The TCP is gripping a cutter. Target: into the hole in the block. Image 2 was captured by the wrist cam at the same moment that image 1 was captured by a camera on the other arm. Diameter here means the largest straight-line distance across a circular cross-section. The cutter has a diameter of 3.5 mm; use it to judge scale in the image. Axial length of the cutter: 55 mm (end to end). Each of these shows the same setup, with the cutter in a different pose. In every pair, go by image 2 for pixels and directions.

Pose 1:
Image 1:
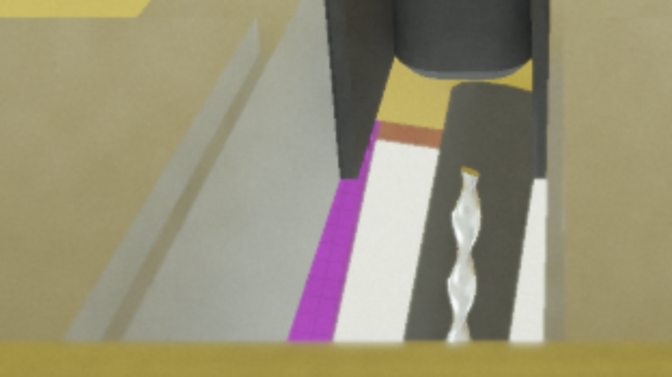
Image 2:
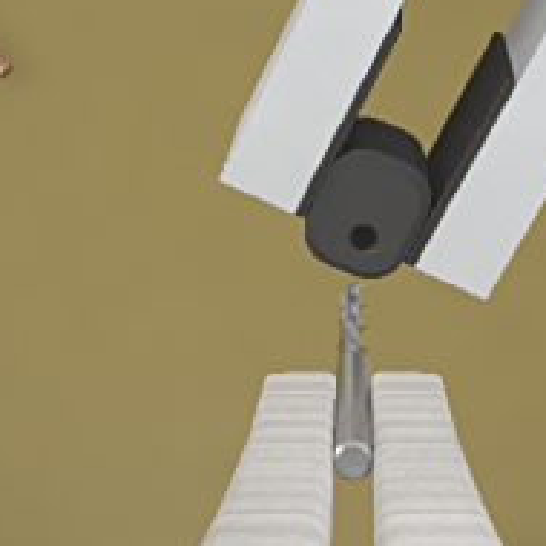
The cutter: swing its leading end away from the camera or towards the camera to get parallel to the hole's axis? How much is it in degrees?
Towards, 11 deg
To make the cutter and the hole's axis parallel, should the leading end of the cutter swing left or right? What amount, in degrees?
0 deg
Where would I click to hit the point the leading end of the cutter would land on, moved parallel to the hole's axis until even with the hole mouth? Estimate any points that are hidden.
(354, 236)
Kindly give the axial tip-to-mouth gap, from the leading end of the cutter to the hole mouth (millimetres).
18 mm

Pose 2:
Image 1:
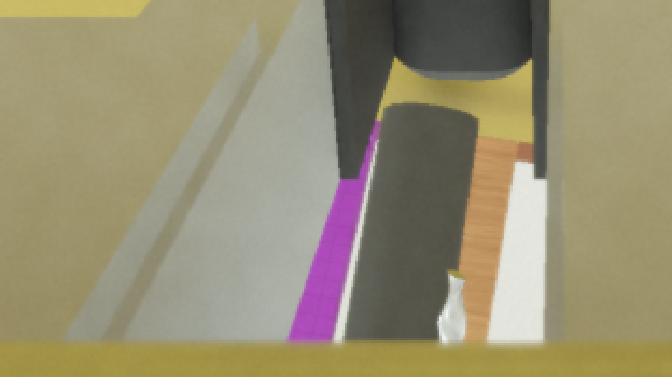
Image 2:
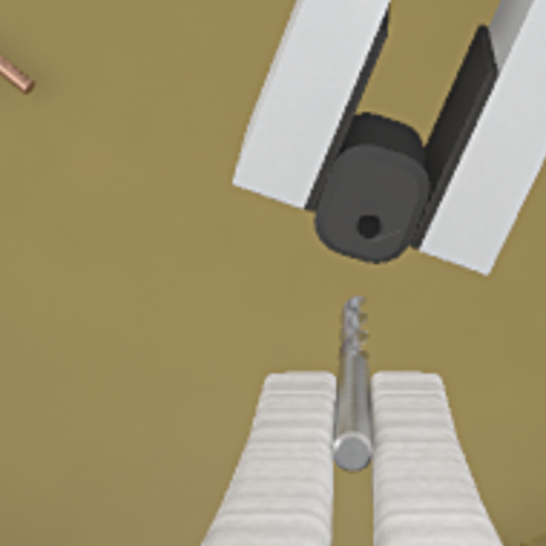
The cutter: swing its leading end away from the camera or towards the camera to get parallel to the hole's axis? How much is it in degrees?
Towards, 15 deg
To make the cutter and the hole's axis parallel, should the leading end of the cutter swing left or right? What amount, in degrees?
0 deg
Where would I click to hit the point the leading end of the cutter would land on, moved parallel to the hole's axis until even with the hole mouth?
(355, 209)
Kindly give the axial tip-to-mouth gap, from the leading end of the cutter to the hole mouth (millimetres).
31 mm
